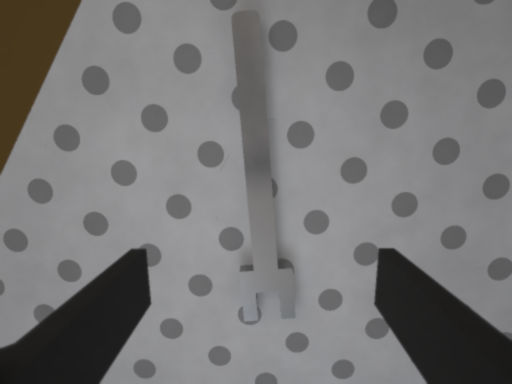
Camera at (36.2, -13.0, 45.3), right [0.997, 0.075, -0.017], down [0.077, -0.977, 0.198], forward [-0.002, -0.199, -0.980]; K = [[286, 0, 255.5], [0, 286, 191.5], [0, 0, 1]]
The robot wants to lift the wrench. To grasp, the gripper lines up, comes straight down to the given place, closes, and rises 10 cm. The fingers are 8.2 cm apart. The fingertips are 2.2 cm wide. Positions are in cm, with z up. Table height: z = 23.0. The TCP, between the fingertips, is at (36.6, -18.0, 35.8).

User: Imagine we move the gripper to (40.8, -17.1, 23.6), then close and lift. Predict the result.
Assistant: A finger hits the wrench on the way in.

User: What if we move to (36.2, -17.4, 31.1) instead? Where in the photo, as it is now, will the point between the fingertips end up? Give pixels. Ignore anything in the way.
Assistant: (254, 219)

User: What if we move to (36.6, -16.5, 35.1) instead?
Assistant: (264, 229)
